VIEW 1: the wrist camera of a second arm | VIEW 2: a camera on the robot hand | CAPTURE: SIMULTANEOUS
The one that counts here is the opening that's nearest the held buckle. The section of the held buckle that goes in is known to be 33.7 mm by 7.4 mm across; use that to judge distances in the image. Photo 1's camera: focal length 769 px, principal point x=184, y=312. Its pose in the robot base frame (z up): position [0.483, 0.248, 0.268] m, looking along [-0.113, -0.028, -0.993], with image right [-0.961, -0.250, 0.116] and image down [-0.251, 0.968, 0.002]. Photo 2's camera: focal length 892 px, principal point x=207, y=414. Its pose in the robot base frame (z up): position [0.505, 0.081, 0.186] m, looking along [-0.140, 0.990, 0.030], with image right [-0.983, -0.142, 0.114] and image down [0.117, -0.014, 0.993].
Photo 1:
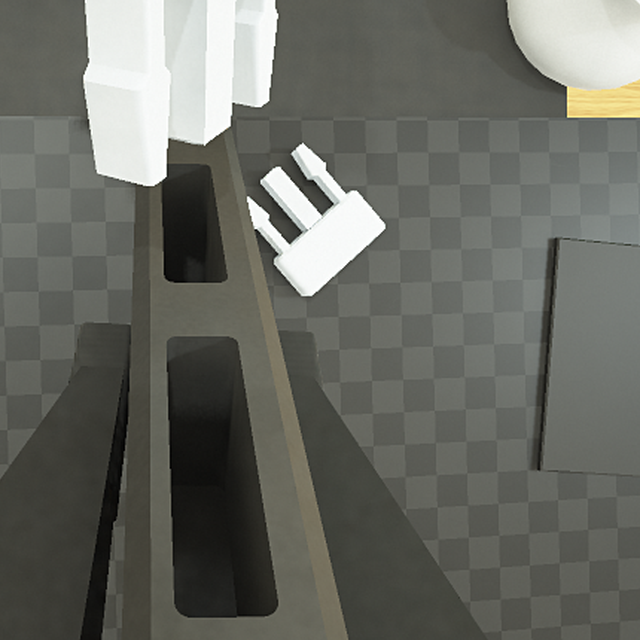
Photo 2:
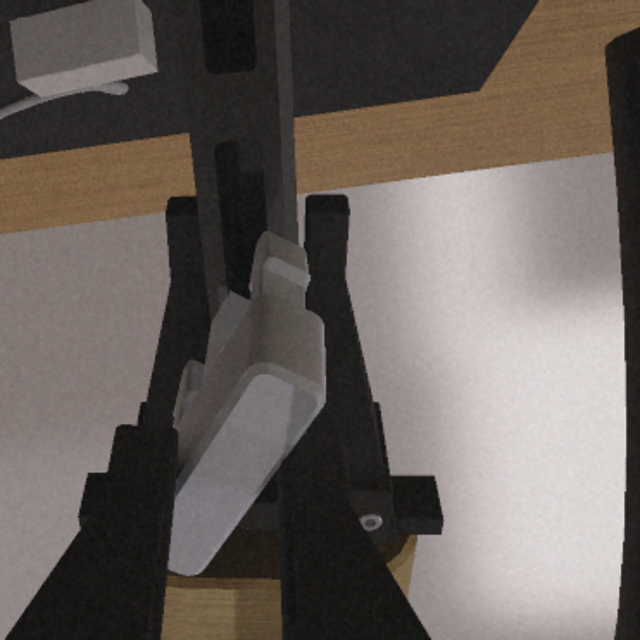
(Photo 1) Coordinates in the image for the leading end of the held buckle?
x=190, y=132
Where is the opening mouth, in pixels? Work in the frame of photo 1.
x=190, y=215
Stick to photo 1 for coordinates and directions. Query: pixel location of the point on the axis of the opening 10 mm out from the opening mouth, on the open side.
x=193, y=147
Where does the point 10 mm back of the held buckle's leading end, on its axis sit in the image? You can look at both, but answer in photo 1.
x=191, y=48
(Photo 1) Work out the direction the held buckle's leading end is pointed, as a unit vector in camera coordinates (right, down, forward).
[0.00, 0.82, 0.58]
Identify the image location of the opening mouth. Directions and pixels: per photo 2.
x=245, y=238
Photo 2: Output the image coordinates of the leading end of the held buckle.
x=241, y=314
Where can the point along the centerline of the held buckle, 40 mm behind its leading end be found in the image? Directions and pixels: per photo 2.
x=222, y=478
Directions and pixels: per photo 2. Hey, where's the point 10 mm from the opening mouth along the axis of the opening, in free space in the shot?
x=243, y=266
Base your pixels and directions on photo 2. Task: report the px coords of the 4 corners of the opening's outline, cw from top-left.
x=212, y=143, x=261, y=139, x=273, y=322, x=230, y=324
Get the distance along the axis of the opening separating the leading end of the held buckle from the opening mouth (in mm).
15 mm
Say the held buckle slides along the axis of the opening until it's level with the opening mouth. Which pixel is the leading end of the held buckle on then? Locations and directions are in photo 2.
x=243, y=271
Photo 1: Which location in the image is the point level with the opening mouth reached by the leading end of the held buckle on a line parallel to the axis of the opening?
x=186, y=237
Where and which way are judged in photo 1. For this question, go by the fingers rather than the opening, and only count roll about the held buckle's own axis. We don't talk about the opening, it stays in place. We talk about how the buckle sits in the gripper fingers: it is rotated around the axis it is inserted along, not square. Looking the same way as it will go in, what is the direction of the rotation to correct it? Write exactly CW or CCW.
CCW
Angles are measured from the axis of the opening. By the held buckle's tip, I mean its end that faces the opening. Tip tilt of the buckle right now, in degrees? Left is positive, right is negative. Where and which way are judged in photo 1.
-2°
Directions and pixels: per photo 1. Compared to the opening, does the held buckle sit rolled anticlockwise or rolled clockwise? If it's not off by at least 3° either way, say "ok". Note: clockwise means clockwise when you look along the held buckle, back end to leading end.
Clockwise
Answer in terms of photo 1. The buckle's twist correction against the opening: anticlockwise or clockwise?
The twist correction is anticlockwise.
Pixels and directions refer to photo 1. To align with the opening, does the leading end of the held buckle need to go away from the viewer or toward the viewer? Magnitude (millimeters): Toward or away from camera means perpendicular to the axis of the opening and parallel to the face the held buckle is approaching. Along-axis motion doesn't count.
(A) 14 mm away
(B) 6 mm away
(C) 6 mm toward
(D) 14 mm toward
B
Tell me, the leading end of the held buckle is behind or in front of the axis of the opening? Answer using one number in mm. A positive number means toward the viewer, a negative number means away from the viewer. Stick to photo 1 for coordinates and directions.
+6
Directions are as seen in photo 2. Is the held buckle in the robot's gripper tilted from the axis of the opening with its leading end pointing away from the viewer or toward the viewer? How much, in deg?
0°
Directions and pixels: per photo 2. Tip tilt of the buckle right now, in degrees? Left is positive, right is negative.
-2°
